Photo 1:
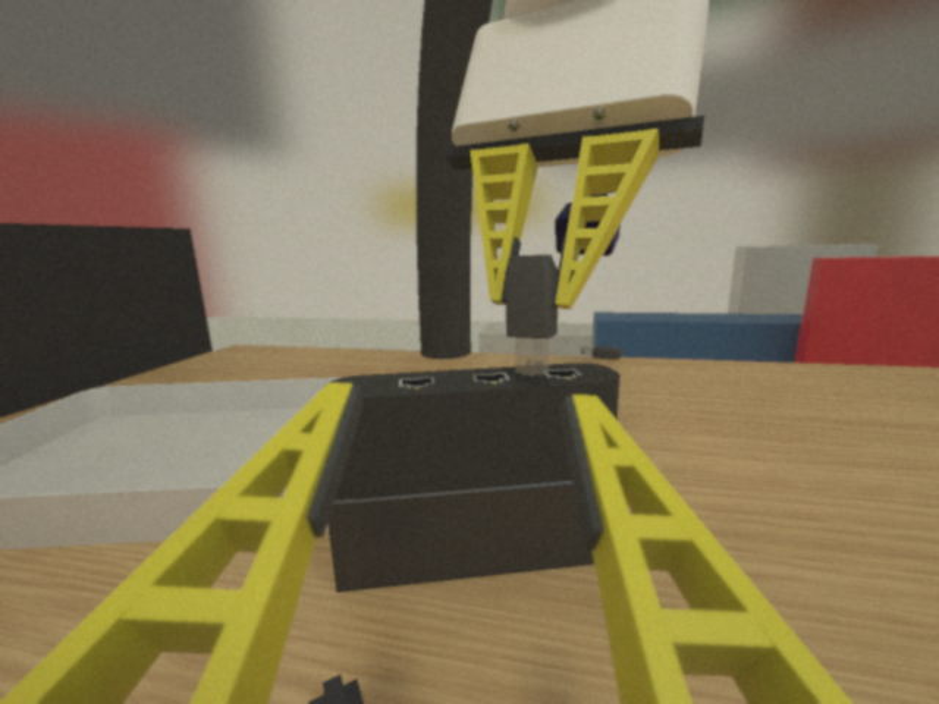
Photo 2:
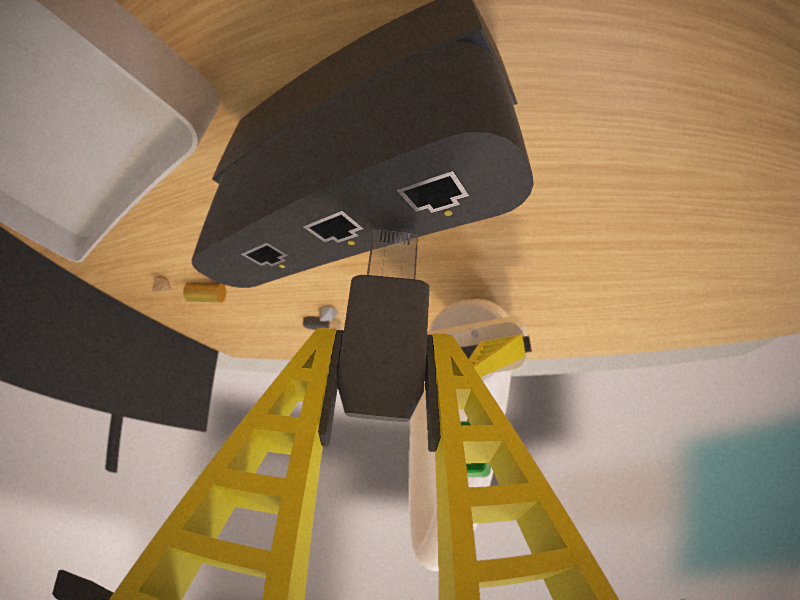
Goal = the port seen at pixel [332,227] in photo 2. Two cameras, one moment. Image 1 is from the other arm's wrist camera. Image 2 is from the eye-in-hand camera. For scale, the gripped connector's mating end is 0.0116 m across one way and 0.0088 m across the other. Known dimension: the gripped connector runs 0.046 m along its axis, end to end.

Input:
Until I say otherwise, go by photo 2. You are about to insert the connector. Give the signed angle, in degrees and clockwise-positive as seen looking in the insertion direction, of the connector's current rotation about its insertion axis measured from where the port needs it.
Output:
+34°

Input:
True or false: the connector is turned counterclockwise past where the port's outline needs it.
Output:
False

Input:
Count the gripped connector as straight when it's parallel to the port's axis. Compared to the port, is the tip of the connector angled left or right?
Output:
Right.

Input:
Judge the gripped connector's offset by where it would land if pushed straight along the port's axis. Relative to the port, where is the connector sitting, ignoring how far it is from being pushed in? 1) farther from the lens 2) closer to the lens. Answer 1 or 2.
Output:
2

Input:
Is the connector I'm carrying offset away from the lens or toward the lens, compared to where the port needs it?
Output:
It's offset toward the lens.

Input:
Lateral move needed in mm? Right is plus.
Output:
-17.1 mm
